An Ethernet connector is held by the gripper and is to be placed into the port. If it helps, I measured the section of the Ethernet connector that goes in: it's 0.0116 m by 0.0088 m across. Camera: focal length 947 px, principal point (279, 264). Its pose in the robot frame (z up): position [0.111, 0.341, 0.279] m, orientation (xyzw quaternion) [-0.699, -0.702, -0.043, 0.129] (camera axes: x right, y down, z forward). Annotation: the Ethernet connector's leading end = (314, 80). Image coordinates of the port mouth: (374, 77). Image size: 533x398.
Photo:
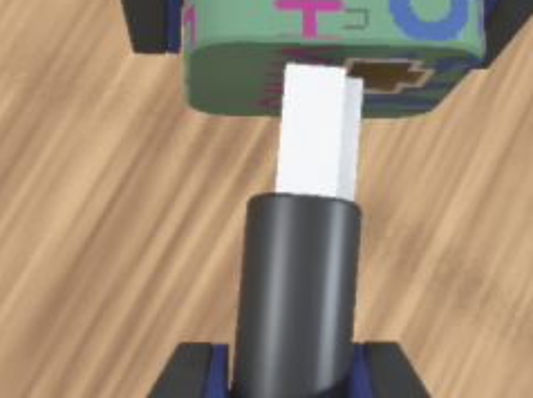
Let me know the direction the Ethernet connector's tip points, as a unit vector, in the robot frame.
[-1.00, 0.09, 0.04]
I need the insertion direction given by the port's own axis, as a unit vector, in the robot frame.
[-1.00, 0.00, 0.02]
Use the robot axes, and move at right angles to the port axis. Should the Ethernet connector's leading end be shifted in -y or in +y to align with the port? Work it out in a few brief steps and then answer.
Move right ≈ 7.2 mm, along [0.01, 0.95, 0.31]
Move away from the camera ≈ 5.4 mm, along [-0.02, 0.31, -0.95]
y: 7.2 × 0.95 + 5.4 × 0.31 = 8.5 mm
Final answer: +y
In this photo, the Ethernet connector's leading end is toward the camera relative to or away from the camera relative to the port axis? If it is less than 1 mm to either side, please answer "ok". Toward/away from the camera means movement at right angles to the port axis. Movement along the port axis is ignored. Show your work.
Tip at (314, 80), port at (374, 77)
Gap along the axis ≈ 1.8 mm
Pushed straight in, it lands at (314, 65)
Its miss has a component of 13.4 px toward the camera
Scale that way ≈ 2.49 px/mm
Offset = 13.4 / 2.49 = 5.4 mm
Final answer: toward
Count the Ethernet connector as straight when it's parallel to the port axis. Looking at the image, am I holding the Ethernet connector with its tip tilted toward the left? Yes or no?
No
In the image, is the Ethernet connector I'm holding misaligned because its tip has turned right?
Yes
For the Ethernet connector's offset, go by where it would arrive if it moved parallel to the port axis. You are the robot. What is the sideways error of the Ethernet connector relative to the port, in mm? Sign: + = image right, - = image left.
-7.2 mm
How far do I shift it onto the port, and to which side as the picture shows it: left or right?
7.2 mm to the right
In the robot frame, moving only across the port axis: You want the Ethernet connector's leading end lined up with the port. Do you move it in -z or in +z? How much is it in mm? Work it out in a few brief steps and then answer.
Move right ≈ 7.2 mm, along [0.01, 0.95, 0.31]
Move away from the camera ≈ 5.4 mm, along [-0.02, 0.31, -0.95]
z: 7.2 × 0.31 + 5.4 × -0.95 = -2.9 mm
Final answer: 2.9 mm -z
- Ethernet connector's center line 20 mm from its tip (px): (300, 249)
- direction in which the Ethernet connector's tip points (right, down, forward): [0.08, -0.99, 0.10]
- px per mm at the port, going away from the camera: 2.4
